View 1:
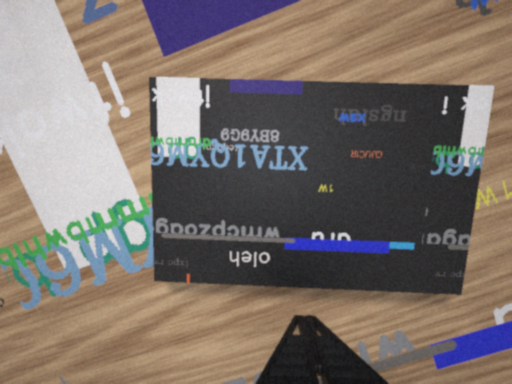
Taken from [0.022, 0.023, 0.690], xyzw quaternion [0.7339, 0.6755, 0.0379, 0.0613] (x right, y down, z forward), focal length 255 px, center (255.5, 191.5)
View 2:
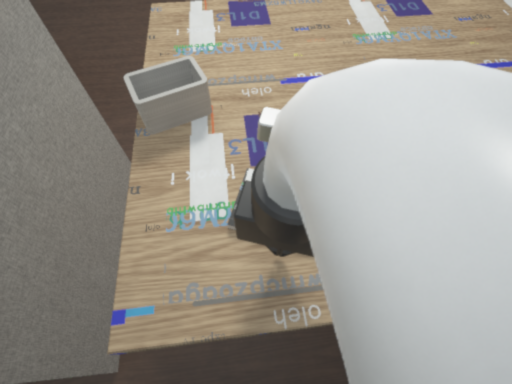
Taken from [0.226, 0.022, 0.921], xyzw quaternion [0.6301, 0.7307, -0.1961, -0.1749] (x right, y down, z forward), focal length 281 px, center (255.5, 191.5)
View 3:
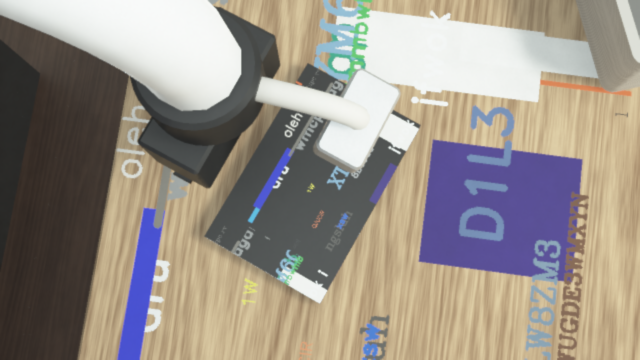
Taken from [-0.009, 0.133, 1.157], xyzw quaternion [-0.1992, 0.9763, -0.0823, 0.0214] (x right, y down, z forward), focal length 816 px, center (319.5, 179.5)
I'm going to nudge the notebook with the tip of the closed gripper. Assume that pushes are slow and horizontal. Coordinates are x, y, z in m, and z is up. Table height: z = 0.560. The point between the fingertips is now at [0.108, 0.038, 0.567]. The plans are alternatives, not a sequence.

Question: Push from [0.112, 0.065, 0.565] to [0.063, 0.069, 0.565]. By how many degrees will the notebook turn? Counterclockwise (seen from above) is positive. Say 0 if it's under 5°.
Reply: 10

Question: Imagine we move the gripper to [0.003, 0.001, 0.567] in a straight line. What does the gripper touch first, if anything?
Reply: The notebook

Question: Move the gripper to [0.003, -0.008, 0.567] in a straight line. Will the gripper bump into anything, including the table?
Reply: Yes.

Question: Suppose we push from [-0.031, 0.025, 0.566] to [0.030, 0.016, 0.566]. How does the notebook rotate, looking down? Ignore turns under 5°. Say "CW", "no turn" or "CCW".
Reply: CCW

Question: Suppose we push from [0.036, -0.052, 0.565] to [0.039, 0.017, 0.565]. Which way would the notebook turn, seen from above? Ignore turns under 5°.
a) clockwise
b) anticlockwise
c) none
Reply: c

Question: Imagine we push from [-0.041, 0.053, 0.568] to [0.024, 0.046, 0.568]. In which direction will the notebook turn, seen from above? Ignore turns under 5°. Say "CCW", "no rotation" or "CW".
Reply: no rotation

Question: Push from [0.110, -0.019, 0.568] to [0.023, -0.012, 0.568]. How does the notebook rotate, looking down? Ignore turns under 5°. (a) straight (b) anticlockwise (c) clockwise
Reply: c

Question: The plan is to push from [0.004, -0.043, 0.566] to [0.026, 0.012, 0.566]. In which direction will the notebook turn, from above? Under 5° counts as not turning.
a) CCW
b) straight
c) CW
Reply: b

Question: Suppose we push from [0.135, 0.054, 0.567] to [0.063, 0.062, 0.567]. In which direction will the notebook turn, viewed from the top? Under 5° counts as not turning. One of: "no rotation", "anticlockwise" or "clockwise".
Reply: anticlockwise

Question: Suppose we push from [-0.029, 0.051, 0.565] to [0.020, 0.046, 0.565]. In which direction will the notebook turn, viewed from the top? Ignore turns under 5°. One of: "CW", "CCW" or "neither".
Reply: neither

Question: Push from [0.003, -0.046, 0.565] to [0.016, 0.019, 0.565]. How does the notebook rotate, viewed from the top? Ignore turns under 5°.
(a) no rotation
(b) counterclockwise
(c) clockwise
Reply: c

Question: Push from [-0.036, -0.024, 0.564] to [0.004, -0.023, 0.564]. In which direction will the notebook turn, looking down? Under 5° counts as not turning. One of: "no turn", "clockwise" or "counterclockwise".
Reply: counterclockwise

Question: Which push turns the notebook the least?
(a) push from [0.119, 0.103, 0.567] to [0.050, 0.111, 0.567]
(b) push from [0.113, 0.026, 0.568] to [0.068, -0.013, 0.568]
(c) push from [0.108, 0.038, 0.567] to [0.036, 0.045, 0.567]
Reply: (c)
